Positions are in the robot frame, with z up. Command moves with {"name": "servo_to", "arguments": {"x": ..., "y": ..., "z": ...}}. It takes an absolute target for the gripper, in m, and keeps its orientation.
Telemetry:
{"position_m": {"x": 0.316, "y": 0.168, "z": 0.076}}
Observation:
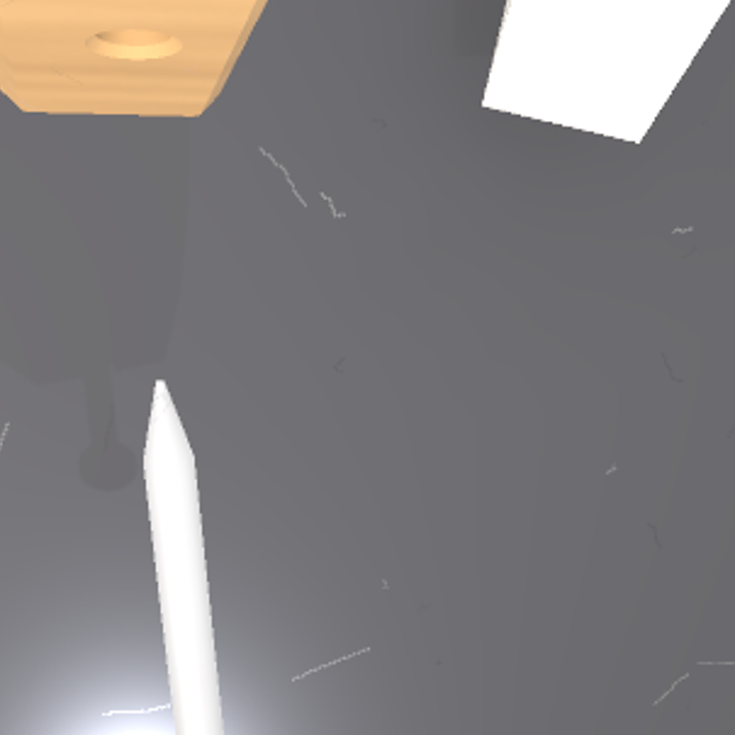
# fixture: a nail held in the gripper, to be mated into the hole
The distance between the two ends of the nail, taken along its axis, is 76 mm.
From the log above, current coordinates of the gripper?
{"x": 0.316, "y": 0.168, "z": 0.076}
